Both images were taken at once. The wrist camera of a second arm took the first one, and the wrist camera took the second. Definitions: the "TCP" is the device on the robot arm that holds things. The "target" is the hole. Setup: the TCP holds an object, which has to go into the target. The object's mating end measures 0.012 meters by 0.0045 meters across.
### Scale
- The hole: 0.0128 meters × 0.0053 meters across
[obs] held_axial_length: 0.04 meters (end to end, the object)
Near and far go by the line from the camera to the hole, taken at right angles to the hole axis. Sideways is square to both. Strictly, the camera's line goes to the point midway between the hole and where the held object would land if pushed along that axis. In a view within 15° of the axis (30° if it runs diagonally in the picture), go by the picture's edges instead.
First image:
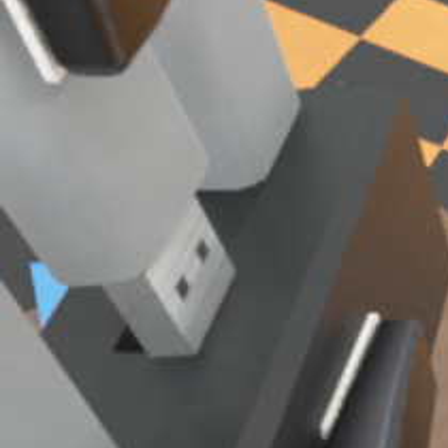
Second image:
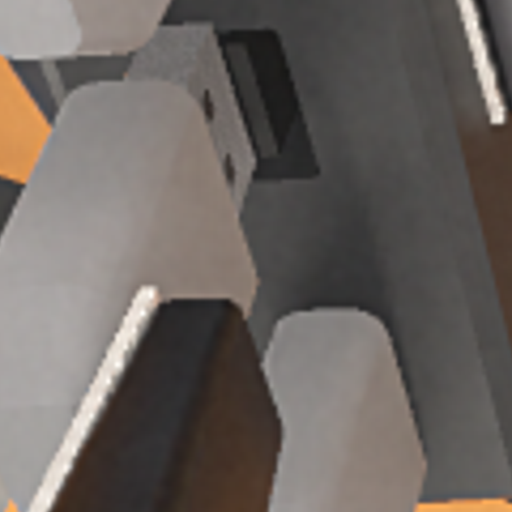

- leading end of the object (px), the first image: (195, 313)
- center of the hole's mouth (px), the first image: (162, 306)
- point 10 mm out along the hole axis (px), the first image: (119, 229)
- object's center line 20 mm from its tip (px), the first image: (94, 147)
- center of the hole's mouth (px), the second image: (262, 107)
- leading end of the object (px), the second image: (202, 95)
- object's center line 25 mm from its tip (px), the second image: (118, 319)
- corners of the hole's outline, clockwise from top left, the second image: (200, 32), (277, 27), (322, 177), (249, 182)
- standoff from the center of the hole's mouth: 0.03 cm
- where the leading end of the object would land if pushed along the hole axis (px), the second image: (203, 93)
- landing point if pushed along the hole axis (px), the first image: (196, 315)
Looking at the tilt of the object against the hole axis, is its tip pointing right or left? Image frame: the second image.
left
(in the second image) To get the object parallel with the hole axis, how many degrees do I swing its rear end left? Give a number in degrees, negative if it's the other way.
2
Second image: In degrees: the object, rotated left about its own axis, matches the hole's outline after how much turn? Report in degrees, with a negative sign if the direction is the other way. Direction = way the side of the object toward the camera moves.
0
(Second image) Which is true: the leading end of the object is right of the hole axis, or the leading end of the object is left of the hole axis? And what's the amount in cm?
left, 0.39 cm
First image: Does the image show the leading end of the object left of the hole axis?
no
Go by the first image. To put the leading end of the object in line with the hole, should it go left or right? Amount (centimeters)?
left, 0.23 cm
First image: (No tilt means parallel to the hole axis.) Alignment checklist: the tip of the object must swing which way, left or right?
left
